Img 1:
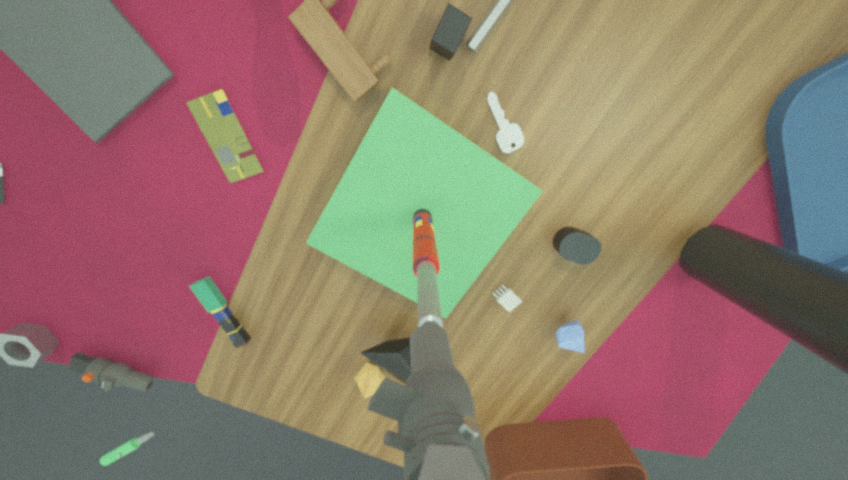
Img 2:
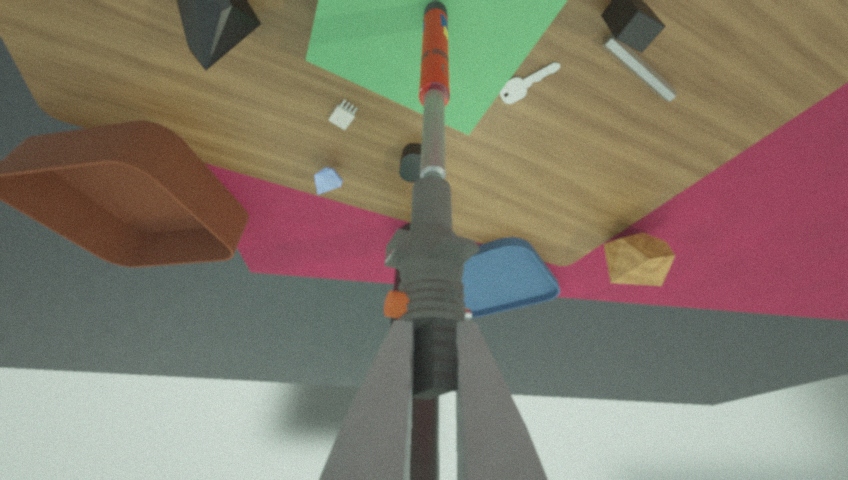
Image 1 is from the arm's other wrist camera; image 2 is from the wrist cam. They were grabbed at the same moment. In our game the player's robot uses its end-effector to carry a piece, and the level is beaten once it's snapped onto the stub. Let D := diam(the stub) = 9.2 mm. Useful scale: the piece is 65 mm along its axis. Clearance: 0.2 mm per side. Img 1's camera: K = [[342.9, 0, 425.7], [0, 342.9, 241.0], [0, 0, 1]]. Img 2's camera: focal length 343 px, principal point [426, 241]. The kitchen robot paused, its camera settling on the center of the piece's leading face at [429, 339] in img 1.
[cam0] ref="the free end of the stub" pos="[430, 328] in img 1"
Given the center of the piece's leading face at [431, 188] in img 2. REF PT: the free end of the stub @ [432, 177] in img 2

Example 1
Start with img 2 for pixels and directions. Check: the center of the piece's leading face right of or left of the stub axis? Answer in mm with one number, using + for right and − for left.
0

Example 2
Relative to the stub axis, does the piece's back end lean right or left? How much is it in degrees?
right, 1°

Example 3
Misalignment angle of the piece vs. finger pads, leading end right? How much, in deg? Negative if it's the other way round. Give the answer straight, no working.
-1

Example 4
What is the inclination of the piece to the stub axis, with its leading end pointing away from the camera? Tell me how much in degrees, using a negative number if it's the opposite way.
-2

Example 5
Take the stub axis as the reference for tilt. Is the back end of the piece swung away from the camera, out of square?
Yes

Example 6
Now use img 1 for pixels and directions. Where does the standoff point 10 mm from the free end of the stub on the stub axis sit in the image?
[431, 345]

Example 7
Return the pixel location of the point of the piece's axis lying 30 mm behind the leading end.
[438, 409]

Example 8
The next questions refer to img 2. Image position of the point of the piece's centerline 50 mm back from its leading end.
[431, 331]

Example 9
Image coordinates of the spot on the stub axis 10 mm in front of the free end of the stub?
[432, 198]

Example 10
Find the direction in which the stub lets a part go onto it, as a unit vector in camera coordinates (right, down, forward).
[0.02, -0.81, 0.58]

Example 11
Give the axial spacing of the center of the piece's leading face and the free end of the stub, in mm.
6 mm

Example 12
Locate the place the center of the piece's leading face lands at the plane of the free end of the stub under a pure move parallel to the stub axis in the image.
[431, 176]

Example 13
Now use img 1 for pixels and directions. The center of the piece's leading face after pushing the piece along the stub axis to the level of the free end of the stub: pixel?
[428, 329]
